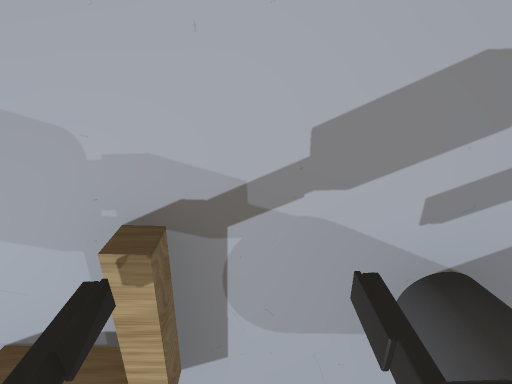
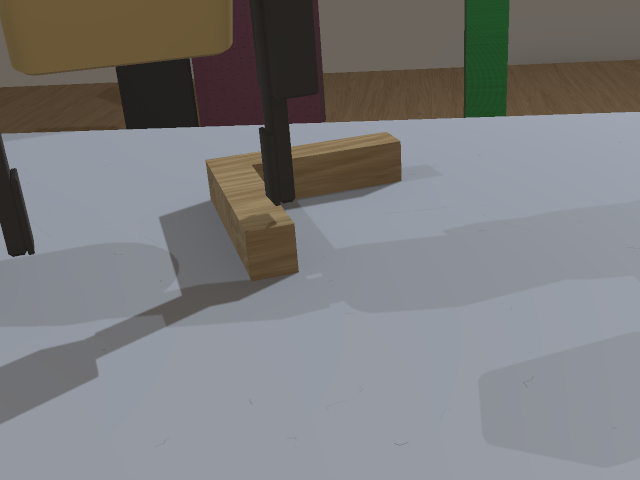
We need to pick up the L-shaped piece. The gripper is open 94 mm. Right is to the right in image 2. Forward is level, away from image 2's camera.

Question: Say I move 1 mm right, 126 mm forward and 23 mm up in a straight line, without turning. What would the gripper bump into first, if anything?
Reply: Nothing
